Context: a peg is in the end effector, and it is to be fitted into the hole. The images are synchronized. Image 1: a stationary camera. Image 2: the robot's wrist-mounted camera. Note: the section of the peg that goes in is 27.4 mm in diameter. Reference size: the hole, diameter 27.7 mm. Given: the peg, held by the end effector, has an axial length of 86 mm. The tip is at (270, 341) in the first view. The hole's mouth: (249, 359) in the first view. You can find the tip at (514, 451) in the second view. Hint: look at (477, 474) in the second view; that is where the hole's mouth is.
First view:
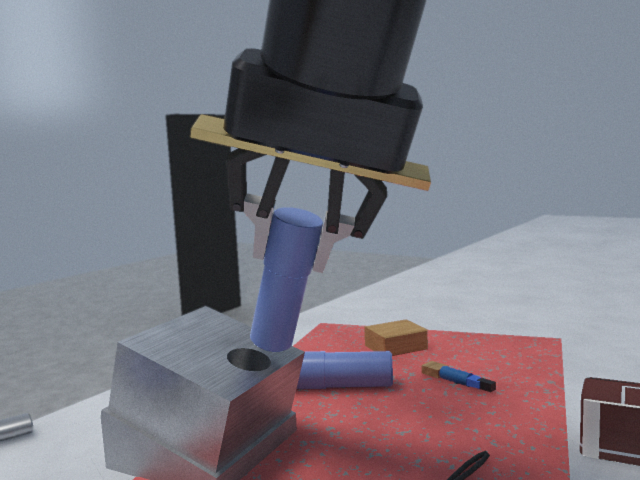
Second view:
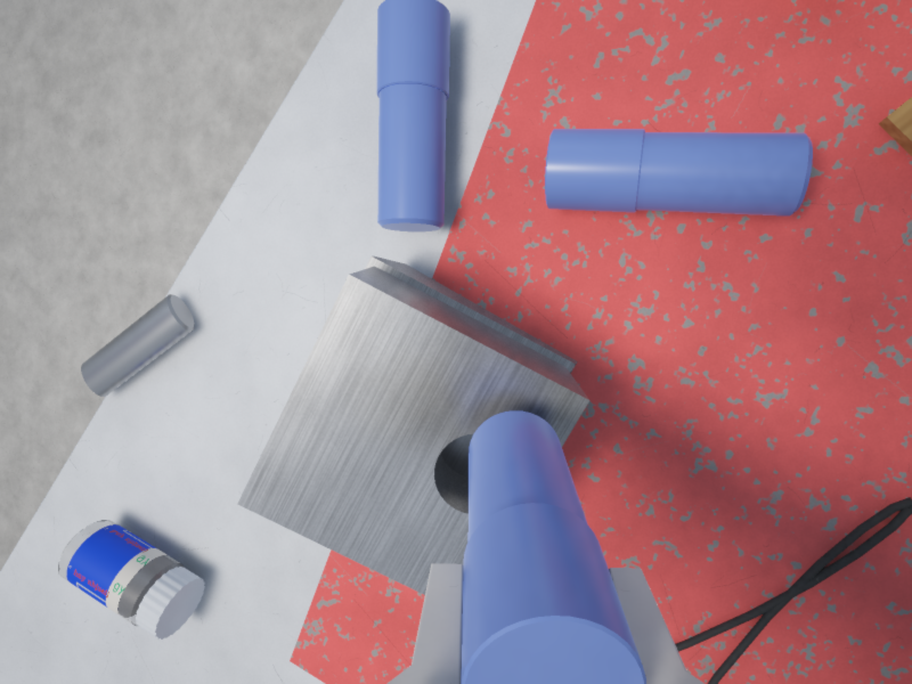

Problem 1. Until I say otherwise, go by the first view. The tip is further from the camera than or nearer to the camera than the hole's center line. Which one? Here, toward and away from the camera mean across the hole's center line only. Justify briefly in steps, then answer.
The first view: tip at (270, 341), hole at (249, 359)
The second view: tip at (514, 451), hole at (477, 474)
Let g be the gap along the axis, d the offset away from the first view's camera, and s the offset to the right in the first view
s ≈ 11.0 mm
In the first view it looks 13.7 mm out along the axis: 0.88 g + 0.48 d - 0.01 s = 13.7
In the second view it looks -6.7 mm out along the axis: 0.4 g - 0.92 d + 0.03 s = -6.7
Solving: g = 9.3 mm, d = 11.7 mm
So: Further
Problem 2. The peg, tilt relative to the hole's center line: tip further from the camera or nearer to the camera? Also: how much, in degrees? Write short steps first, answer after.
If it were straight, the peg would be seen about 63° from end-on
It's seen about 58° from end-on
Its rear end leans 63 - 58 = 5° nearer to the camera, so its tip points further from the camera
So: 5° further
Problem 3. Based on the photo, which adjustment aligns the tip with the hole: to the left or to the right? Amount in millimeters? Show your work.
Tip at (270, 341), hole at (249, 359)
Gap along the axis ≈ 9.3 mm
Pushed straight in, it lands at (268, 354)
Its miss has a component of 17.5 px to the right
Scale that way ≈ 1.6 px/mm
Offset = 17.5 / 1.6 = 10.9 mm
So: 10.9 mm left
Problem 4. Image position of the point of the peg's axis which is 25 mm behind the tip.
(278, 306)
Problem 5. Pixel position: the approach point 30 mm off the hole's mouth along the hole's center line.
(258, 315)
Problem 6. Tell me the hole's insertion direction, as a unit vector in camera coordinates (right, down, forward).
[-0.22, 0.93, 0.28]
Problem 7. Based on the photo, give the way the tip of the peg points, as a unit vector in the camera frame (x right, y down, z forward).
[-0.22, 0.90, 0.37]
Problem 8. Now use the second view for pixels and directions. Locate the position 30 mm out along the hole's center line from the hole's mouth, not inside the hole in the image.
(478, 520)
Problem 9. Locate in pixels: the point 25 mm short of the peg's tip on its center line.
(521, 494)
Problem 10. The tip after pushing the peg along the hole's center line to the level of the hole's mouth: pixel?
(512, 440)
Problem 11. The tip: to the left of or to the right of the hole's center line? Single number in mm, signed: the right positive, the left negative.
12.2
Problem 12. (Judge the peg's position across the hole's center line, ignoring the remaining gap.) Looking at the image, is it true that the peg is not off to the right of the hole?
No
